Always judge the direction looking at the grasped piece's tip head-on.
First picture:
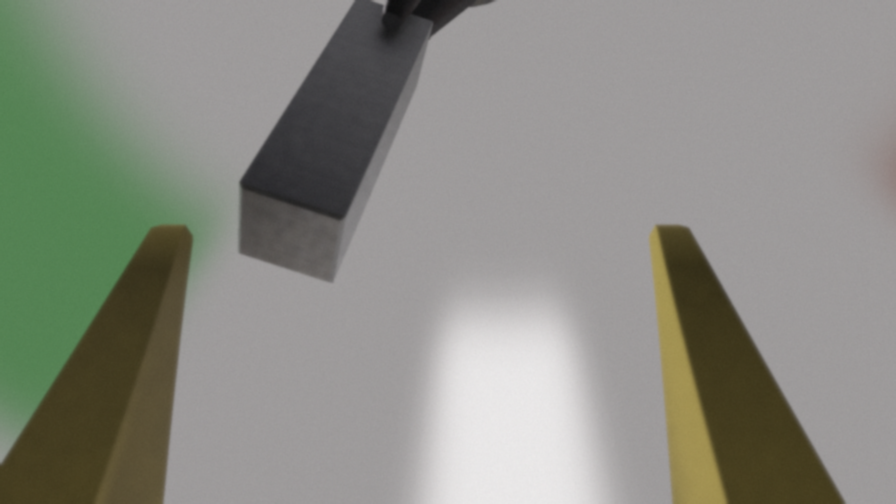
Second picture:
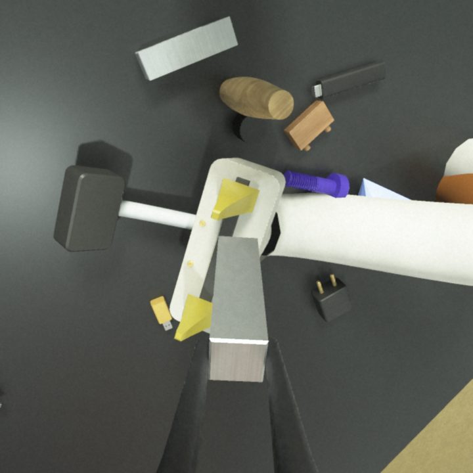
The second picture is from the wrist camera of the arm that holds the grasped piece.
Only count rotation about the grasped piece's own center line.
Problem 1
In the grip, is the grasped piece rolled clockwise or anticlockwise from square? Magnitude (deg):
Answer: Anticlockwise, 4°
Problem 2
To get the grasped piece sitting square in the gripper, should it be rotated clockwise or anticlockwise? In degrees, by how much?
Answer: Clockwise, 4°
